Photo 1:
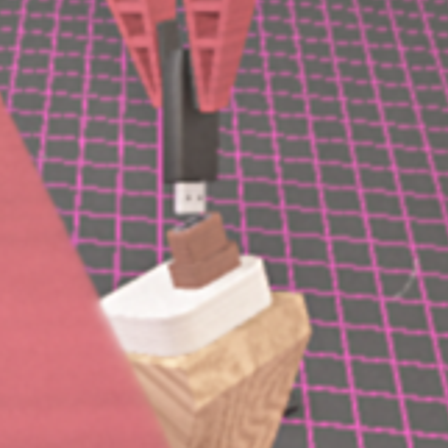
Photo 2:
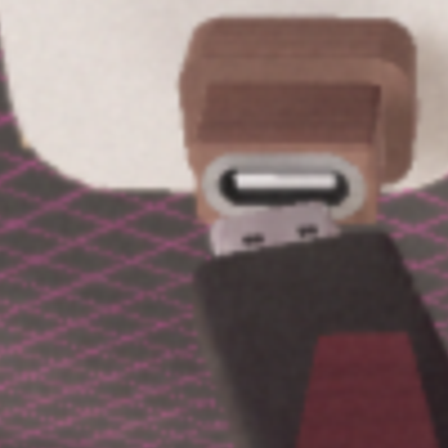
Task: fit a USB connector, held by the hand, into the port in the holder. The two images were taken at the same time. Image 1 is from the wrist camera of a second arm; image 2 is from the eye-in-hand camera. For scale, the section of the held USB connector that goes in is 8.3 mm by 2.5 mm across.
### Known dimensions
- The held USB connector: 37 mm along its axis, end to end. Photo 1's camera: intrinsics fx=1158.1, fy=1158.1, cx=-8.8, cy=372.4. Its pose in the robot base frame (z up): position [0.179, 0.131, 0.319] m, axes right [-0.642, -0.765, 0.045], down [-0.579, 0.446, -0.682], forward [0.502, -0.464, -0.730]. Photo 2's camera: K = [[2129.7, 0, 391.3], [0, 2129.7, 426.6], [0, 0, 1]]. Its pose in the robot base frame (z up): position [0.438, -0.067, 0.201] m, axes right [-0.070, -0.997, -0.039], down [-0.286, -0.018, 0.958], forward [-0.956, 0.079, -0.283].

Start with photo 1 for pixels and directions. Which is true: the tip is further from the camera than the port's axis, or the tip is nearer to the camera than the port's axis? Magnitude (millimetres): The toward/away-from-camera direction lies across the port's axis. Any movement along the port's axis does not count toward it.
1.1 mm nearer

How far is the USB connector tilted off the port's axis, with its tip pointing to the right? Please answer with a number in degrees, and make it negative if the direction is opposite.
-15

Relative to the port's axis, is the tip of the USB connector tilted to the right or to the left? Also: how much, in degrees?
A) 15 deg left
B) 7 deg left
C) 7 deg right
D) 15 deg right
A

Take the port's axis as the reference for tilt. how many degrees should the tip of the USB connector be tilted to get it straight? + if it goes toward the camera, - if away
-12°
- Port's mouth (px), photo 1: (192,222)
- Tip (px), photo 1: (190,212)
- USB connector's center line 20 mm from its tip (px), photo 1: (190,125)
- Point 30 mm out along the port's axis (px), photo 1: (158,100)
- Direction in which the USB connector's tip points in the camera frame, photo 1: [0.03, 0.98, 0.18]
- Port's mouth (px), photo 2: (283,187)
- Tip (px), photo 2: (269,222)
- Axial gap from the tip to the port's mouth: 2.9 mm
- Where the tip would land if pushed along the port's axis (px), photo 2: (274,198)
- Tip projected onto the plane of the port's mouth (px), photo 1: (193,223)
